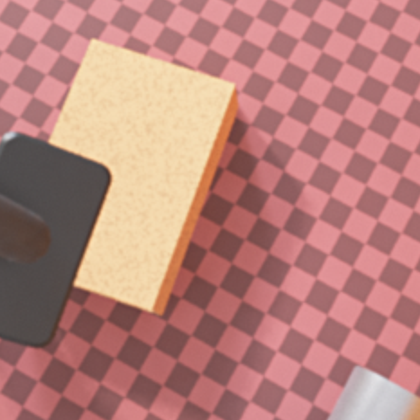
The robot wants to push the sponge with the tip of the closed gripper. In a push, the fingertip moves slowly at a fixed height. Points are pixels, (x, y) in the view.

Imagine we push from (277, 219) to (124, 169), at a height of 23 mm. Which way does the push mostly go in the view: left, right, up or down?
left

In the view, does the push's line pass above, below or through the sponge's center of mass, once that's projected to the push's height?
Through it

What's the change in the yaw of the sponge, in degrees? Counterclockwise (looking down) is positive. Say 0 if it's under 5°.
0
